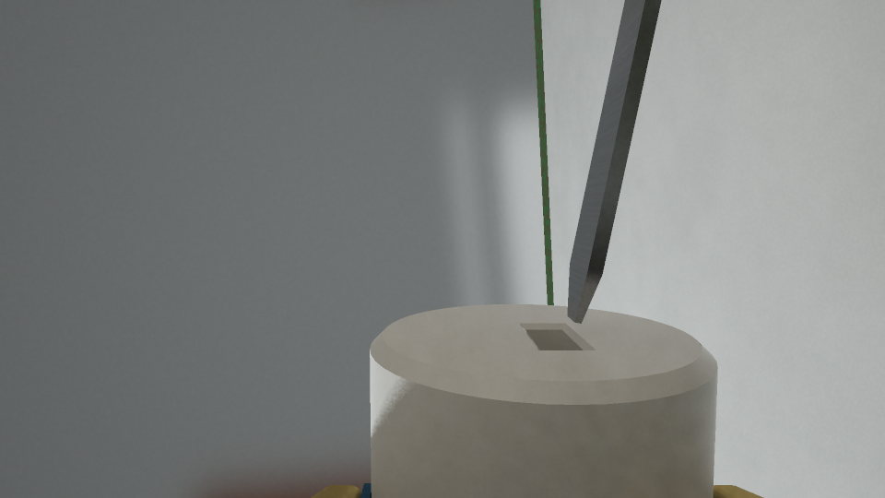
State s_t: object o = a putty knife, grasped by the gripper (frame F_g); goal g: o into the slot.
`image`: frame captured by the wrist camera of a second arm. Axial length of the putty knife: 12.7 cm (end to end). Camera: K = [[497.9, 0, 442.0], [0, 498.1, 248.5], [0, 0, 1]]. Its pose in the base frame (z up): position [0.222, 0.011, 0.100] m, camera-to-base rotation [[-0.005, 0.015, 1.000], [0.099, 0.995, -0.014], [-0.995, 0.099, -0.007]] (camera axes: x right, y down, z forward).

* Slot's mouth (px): (553, 335)
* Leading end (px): (574, 319)
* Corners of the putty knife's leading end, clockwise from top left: (567, 315), (573, 317), (581, 323), (574, 322)
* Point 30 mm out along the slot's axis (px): (556, 133)
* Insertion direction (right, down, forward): [0.00, 1.00, 0.07]
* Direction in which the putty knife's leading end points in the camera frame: [-0.18, 0.98, 0.08]
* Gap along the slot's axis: 2 mm
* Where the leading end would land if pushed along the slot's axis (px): (573, 332)
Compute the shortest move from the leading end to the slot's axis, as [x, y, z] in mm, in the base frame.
[-1.7, -0.2, 3.5]
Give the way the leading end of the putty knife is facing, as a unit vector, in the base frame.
[0.09, 0.96, 0.28]
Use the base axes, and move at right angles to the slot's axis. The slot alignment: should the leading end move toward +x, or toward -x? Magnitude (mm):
-x, 2 mm
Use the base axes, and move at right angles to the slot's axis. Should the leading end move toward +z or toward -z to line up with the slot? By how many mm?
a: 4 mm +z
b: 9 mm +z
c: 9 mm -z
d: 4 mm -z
a
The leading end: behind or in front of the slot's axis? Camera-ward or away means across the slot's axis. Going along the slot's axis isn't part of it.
Behind
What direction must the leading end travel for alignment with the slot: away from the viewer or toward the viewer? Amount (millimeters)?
Toward, 3 mm
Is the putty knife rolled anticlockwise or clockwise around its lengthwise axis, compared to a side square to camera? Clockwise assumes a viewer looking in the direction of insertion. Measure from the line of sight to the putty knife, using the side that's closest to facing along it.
Anticlockwise
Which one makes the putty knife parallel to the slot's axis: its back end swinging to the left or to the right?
Left
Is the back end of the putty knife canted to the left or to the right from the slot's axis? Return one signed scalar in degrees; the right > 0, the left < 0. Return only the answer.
10.5
